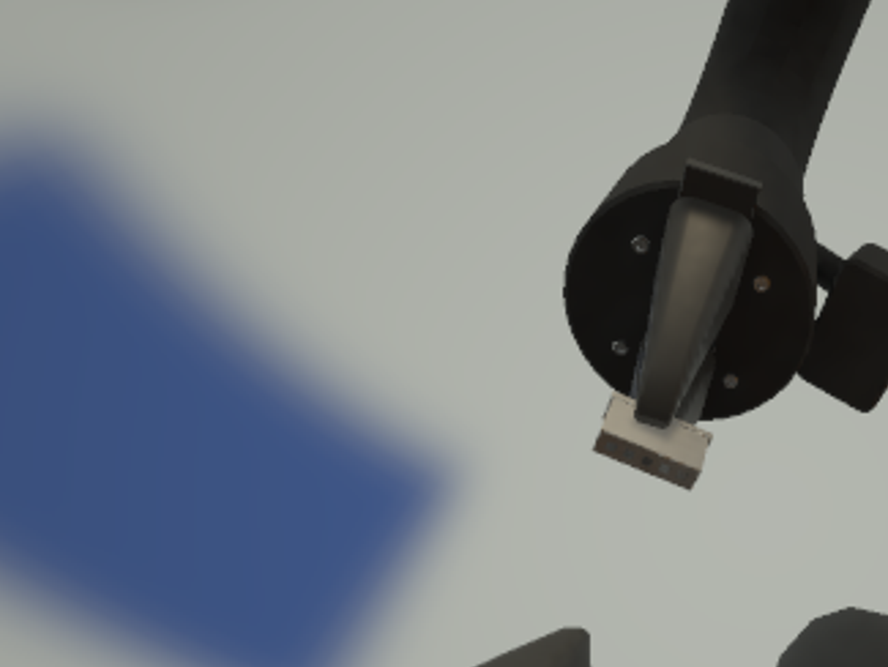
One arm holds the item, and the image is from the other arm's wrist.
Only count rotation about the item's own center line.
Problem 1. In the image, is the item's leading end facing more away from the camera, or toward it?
Toward
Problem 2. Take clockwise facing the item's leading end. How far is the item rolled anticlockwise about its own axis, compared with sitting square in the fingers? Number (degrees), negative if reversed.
-9
